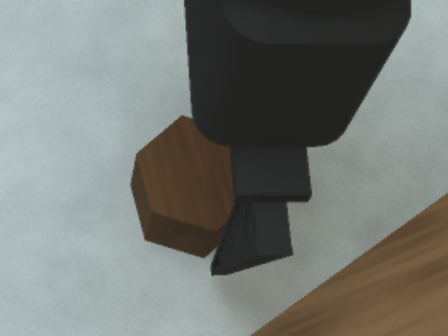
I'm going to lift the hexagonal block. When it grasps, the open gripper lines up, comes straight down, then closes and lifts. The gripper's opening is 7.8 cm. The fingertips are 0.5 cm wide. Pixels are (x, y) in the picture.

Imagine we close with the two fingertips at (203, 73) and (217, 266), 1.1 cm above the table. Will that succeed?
Yes
